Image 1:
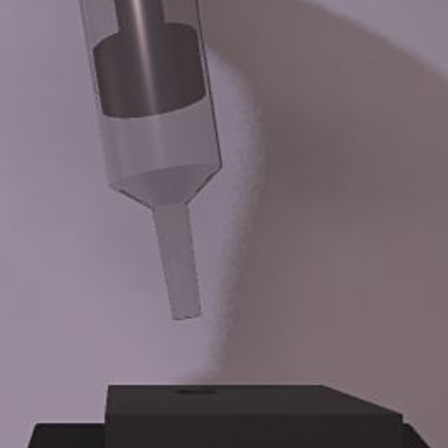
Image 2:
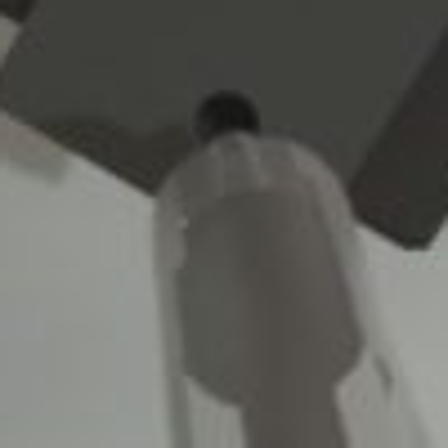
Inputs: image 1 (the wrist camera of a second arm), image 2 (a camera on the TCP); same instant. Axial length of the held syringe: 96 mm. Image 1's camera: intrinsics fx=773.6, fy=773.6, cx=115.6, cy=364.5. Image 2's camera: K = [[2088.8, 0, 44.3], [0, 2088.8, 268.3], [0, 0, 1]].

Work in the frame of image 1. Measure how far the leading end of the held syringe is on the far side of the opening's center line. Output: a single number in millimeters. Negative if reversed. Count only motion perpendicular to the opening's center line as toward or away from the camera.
-0.6

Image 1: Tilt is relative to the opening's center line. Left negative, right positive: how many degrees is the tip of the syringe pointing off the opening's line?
9°

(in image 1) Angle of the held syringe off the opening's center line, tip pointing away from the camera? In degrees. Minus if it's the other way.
+1

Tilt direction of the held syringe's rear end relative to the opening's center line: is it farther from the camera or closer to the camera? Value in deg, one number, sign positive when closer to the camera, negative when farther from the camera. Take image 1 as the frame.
+1

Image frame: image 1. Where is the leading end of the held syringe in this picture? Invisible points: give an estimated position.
(187, 317)

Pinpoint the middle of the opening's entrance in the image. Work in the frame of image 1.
(195, 392)

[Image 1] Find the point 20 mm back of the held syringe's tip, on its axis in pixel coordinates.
(157, 125)

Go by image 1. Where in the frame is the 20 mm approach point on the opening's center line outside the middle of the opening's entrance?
(196, 200)

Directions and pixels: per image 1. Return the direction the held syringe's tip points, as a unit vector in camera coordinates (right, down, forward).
[0.16, 0.98, 0.08]

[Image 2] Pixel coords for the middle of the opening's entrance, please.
(226, 123)

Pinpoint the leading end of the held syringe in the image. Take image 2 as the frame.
(233, 152)

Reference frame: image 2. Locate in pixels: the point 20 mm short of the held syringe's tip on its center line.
(257, 264)

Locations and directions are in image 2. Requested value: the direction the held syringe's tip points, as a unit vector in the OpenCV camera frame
[0.02, -0.37, 0.93]

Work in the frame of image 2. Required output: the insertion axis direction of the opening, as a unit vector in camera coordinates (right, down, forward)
[0.16, -0.30, 0.94]

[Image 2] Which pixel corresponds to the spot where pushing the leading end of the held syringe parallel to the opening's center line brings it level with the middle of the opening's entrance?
(241, 124)

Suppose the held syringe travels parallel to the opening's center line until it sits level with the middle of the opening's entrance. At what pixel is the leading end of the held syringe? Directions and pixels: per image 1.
(186, 392)

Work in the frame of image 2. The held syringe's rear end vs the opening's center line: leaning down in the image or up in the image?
Down

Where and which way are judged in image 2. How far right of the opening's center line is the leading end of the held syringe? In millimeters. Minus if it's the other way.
+1.1

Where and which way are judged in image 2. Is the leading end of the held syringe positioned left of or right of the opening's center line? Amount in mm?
1.1 mm right
